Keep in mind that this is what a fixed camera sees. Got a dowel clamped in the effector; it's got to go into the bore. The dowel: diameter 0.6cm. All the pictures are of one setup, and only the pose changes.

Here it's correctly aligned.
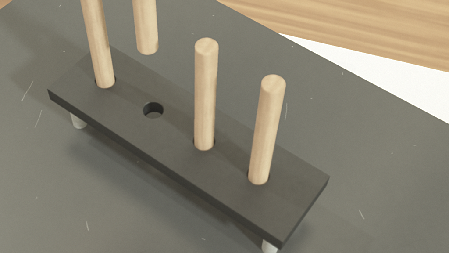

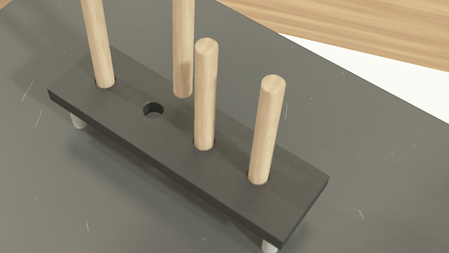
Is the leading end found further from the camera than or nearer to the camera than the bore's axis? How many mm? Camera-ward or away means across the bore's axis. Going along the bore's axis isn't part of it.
3.0 mm further
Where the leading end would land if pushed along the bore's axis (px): (183, 100)
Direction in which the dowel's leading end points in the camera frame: [-0.06, 0.57, 0.82]
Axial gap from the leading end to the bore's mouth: 5.3 mm

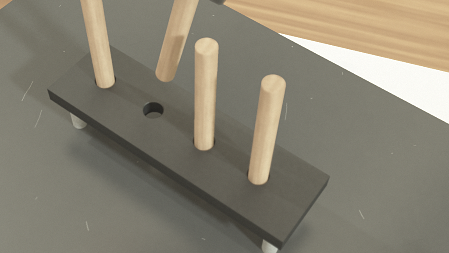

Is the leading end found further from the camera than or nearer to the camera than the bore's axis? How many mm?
3.7 mm further
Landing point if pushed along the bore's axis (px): (166, 99)
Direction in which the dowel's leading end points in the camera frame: [-0.23, 0.45, 0.86]
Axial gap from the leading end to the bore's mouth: 13.2 mm

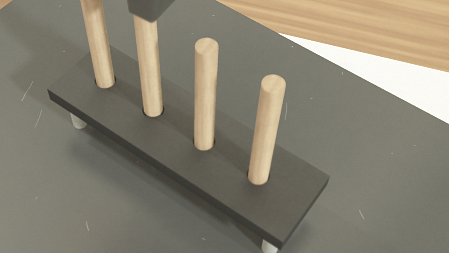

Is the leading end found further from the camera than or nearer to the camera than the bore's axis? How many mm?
0.1 mm further
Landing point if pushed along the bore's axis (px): (153, 109)
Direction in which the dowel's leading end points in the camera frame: [-0.04, 0.58, 0.81]
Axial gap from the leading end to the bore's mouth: 0.2 mm

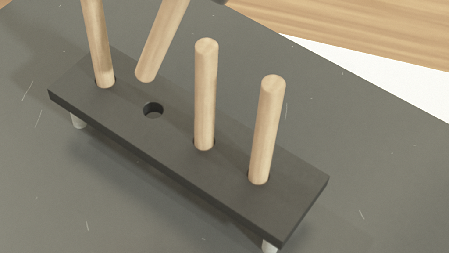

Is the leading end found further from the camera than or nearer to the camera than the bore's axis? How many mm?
3.3 mm nearer
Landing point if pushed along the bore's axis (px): (149, 118)
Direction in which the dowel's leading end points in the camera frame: [-0.32, 0.41, 0.85]
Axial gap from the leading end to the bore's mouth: 22.1 mm

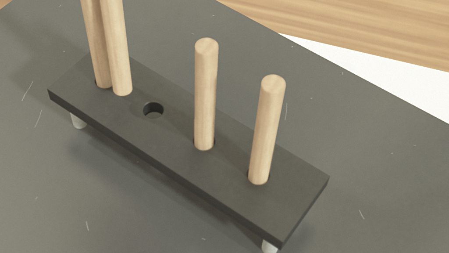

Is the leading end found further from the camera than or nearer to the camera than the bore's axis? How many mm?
4.8 mm further
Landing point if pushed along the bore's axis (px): (124, 101)
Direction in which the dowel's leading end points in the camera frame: [-0.03, 0.67, 0.75]
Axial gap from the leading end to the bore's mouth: 6.2 mm

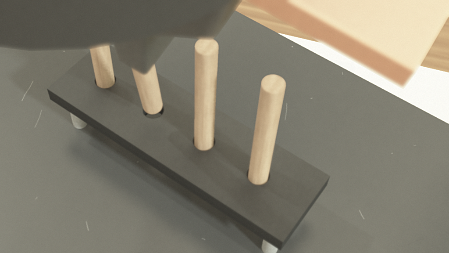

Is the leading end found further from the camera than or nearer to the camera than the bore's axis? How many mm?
5.6 mm nearer
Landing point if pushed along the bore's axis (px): (154, 123)
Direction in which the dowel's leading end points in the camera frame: [-0.02, 0.33, 0.94]
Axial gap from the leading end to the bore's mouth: 9.9 mm

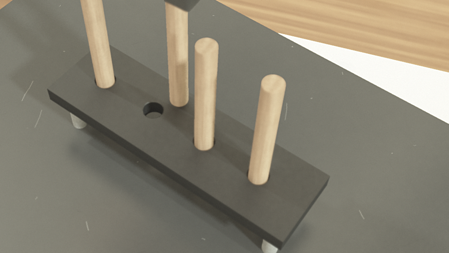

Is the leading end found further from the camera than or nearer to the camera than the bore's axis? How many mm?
3.5 mm further
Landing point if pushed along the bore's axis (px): (179, 99)
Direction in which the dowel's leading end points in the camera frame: [-0.04, 0.58, 0.81]
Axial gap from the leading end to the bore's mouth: 0.1 mm
